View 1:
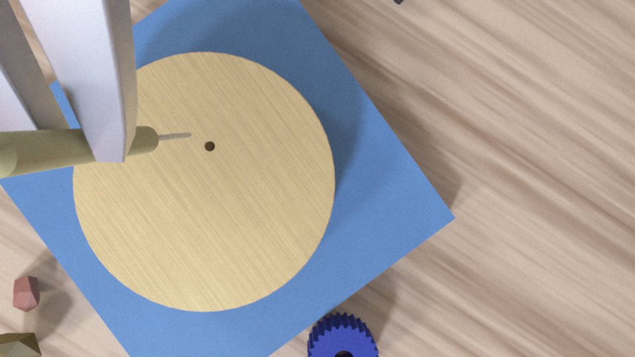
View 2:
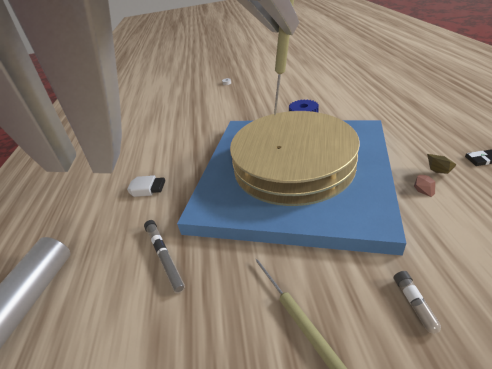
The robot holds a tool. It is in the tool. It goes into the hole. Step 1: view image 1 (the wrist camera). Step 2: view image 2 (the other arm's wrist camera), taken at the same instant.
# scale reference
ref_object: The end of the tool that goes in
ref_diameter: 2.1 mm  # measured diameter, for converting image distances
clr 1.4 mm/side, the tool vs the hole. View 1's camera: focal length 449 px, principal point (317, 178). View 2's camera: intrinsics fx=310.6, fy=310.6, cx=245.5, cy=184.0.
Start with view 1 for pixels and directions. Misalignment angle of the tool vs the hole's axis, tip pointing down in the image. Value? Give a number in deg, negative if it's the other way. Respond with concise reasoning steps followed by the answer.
Tip at (191, 134)
50 mm back along its center line: (128, 141)
If it were straight, that would be at (147, 118)
The difference has a component of 22.4 px down in the image
At about 3.55 px/mm, that's 22.4 / 3.55 = 6.3 mm
Its tail end leans asin(6.3 / 50) = 7° that way, so its tip points up in the image
Final answer: -7
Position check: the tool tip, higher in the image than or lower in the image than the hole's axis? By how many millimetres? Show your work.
Tip at (191, 134), hole at (209, 146)
Gap along the axis ≈ 33.7 mm
Pushed straight in, it lands at (209, 141)
Its miss has a component of 5.2 px up in the image
Scale that way ≈ 2.14 px/mm
Offset = 5.2 / 2.14 = 2.4 mm
Final answer: 2.4 mm higher
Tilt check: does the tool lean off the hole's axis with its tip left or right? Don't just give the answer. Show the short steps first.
Tip at (191, 134)
50 mm back along its center line: (128, 141)
If it were straight, that would be at (147, 118)
The difference has a component of 19.7 px left
At about 3.59 px/mm, that's 19.7 / 3.59 = 5.5 mm
Its tail end leans asin(5.5 / 50) = 6° that way, so its tip points right
Final answer: right
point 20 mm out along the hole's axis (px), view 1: (199, 143)
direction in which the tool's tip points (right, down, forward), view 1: [0.08, -0.13, 0.99]
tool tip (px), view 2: (274, 116)
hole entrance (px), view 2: (278, 147)
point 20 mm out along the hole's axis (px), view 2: (277, 128)
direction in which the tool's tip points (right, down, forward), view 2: [-0.04, 0.77, 0.64]
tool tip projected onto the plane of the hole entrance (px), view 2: (277, 148)
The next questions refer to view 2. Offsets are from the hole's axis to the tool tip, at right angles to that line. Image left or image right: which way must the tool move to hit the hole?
Image right
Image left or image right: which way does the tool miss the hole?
Image left
